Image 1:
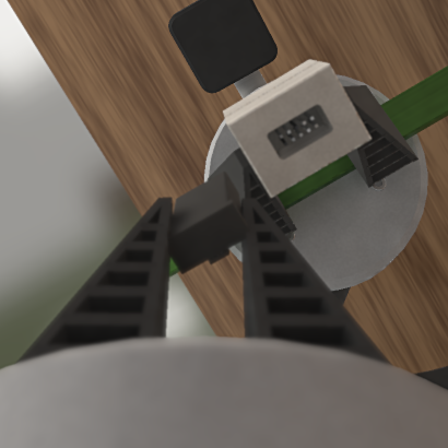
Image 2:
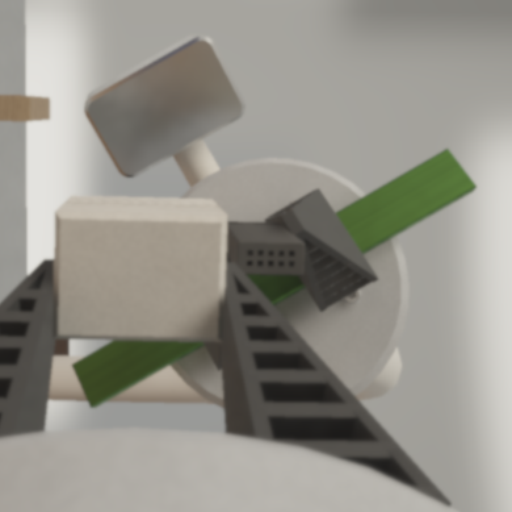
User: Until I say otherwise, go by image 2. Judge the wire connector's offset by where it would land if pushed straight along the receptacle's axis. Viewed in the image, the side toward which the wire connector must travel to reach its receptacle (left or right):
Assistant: Left
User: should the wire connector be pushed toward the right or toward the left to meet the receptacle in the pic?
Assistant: toward the left
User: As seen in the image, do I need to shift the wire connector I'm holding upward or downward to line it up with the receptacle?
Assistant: upward
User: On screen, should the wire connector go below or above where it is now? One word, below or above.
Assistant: above
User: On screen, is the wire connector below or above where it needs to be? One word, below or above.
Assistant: below
